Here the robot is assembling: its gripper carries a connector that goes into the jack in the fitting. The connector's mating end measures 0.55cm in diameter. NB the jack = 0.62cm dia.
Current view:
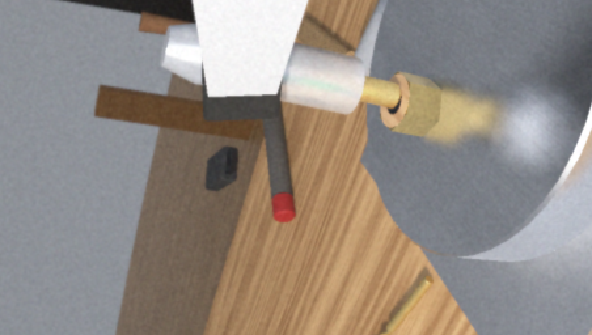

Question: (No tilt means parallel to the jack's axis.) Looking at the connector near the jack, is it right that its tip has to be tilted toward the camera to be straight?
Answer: No

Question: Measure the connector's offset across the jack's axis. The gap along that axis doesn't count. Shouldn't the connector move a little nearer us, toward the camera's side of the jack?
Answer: No

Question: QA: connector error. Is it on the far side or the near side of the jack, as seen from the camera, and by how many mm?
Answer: Near side, 1.0 mm

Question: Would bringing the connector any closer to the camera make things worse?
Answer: Yes

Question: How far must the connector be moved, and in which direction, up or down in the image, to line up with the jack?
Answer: 1.0 mm down

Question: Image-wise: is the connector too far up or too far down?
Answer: Too far up

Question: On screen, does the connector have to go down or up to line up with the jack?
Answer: Down
